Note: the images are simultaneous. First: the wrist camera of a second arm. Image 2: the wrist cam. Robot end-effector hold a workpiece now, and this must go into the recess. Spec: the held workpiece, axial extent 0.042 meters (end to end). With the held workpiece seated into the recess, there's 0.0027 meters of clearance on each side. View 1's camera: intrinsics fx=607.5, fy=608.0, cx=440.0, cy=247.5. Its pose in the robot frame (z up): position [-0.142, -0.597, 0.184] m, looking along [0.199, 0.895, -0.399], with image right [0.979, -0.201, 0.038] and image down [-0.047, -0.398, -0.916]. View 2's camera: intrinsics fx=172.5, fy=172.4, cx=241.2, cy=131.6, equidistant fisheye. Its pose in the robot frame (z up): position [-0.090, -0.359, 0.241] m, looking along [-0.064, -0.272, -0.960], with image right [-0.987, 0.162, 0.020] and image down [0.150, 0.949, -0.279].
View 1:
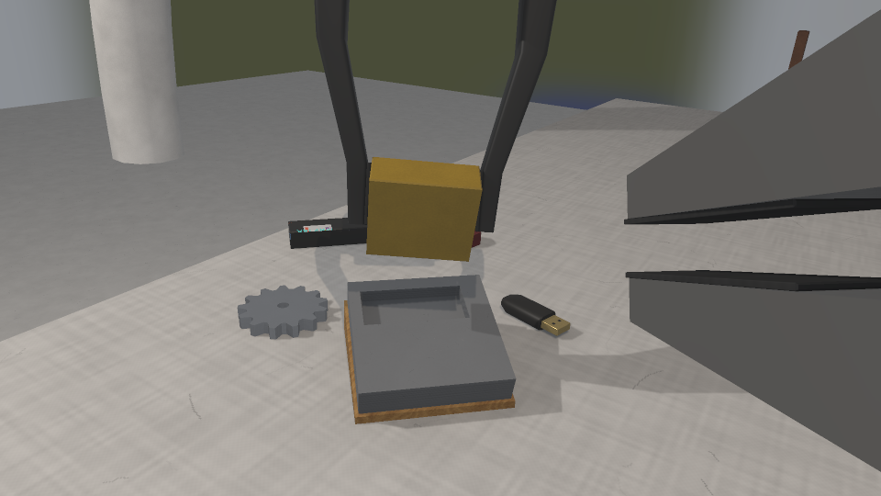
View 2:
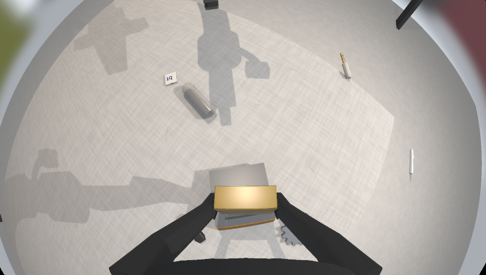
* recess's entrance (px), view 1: [414, 304]
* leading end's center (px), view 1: [418, 246]
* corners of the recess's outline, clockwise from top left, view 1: [359, 291], [460, 285], [469, 317], [363, 325]
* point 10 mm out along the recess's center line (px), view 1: [415, 290]
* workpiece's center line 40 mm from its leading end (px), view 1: [425, 176]
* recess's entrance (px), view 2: [245, 206]
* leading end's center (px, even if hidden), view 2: [246, 205]
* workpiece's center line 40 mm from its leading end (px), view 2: [245, 198]
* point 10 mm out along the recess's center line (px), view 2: [245, 206]
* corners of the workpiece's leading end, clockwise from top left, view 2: [223, 196], [269, 196], [270, 213], [222, 213]
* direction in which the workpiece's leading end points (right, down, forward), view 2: [0.04, 0.54, 0.84]
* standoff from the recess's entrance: 36 mm
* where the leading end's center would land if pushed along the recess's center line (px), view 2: [246, 209]
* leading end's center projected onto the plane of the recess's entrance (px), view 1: [413, 301]
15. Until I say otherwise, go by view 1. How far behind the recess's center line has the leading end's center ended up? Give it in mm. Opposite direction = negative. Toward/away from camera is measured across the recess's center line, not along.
+3
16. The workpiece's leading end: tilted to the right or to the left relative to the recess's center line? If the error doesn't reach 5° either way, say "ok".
ok
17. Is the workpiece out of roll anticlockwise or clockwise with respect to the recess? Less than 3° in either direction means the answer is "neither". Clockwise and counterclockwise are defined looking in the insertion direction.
clockwise
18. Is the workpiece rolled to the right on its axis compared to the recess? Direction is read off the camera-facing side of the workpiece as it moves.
no
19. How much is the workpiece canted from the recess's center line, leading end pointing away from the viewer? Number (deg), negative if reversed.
+2
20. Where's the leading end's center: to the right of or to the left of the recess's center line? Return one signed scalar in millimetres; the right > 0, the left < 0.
-1
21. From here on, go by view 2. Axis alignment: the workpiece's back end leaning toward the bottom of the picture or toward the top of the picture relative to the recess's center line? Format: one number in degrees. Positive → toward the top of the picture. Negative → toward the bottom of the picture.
+2
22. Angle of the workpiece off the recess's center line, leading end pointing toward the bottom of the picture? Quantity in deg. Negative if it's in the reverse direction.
+2
